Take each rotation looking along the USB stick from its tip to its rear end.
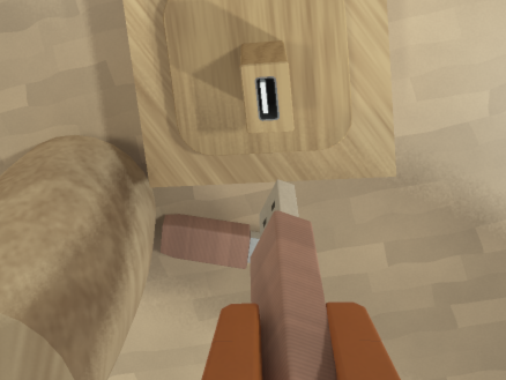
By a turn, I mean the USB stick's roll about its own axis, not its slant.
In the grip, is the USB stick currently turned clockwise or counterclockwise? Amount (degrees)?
Counterclockwise, 27°
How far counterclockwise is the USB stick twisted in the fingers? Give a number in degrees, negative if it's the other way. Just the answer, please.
+27
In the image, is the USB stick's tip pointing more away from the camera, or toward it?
Away
